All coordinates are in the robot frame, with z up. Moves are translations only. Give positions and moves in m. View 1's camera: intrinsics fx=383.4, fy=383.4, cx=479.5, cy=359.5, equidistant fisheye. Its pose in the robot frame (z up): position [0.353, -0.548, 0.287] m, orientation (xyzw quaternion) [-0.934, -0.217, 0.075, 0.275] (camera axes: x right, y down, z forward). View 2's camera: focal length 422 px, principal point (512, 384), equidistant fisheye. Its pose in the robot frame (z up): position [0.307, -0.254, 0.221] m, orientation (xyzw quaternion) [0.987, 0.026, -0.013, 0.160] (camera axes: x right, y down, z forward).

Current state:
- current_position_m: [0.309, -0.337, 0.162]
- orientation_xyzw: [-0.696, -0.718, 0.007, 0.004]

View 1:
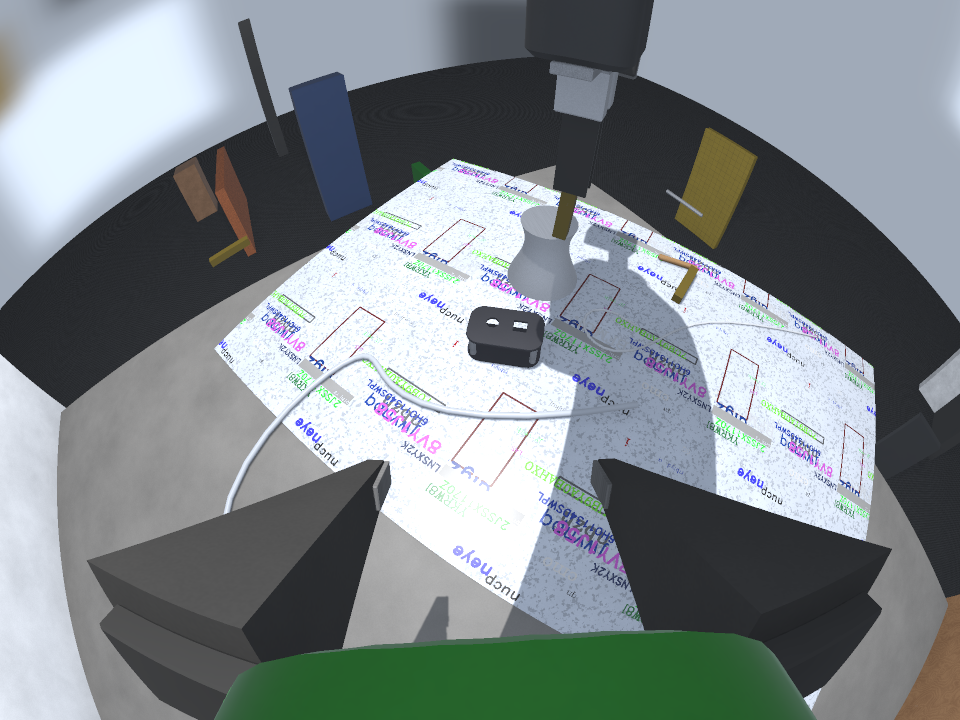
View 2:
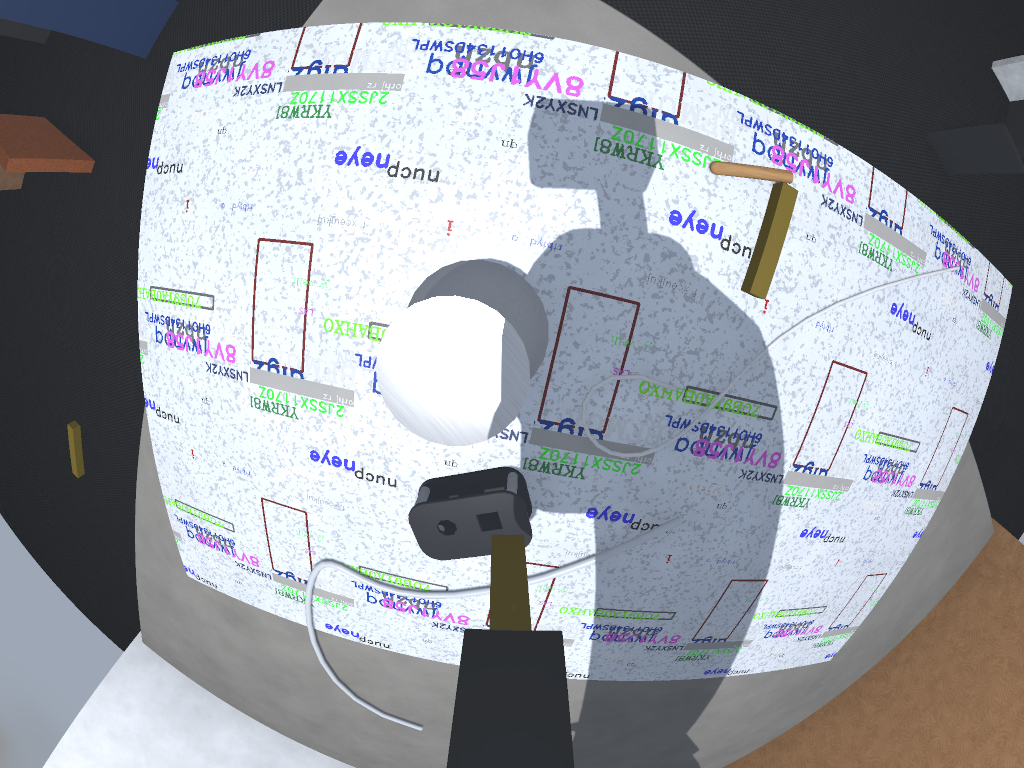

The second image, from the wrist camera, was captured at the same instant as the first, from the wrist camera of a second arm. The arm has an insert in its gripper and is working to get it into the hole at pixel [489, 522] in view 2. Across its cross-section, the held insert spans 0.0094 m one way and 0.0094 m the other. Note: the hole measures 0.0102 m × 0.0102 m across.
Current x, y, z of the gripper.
[0.309, -0.337, 0.162]

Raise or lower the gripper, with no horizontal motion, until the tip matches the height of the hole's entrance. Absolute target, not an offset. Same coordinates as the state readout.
[0.309, -0.337, 0.099]
